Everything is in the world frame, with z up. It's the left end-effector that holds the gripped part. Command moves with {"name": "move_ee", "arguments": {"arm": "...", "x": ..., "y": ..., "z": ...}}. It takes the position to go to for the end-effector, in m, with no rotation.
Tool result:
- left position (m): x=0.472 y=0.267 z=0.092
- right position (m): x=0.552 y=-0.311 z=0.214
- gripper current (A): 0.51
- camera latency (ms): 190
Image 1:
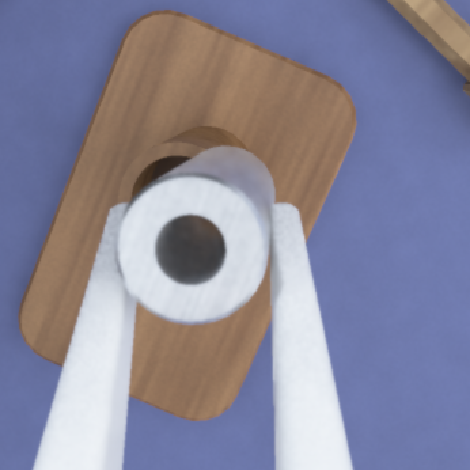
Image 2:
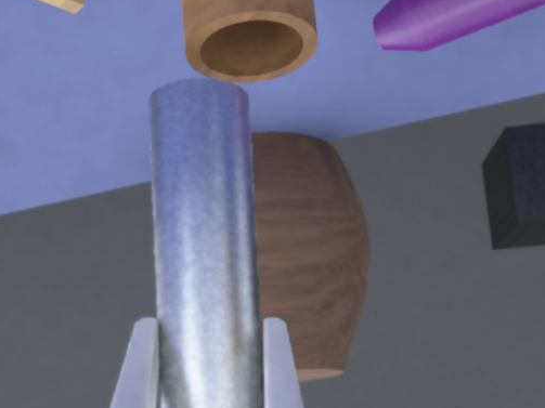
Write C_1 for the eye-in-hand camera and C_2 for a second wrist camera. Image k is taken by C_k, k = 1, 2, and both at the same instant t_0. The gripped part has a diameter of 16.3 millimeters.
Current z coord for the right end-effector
0.214 m
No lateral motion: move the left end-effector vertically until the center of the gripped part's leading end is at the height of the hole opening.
{"name": "move_ee", "arguments": {"arm": "left", "x": 0.472, "y": 0.267, "z": 0.085}}
